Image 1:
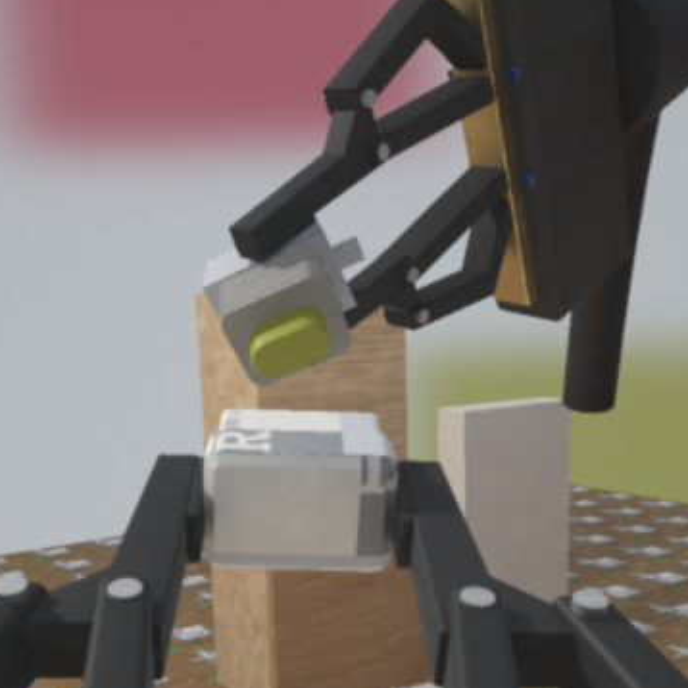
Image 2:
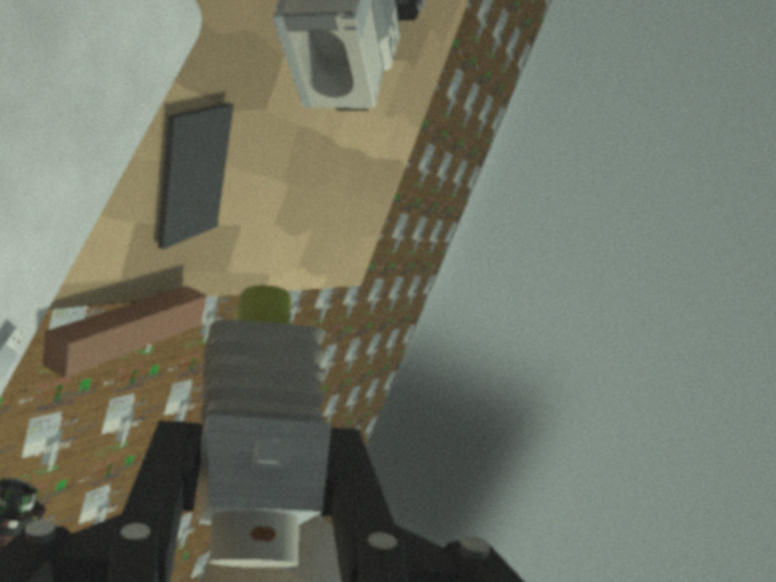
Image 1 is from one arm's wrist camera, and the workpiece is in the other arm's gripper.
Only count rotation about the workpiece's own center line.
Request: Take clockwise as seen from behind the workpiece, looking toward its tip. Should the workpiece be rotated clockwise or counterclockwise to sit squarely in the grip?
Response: Counterclockwise
